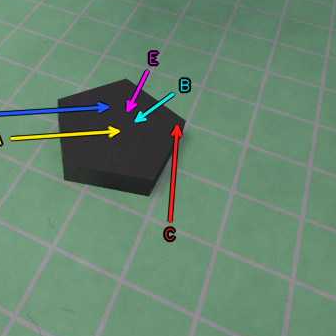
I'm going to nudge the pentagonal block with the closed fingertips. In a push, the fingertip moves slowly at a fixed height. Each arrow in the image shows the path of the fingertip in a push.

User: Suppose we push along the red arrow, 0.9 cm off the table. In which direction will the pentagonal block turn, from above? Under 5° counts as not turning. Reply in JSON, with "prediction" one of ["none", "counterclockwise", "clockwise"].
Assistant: {"prediction": "counterclockwise"}
